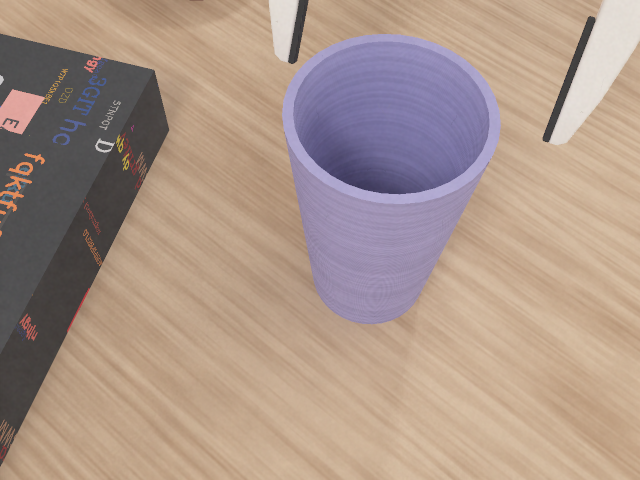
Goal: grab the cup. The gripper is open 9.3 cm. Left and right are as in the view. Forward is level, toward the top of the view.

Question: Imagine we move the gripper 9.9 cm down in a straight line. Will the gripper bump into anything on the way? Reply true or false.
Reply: true
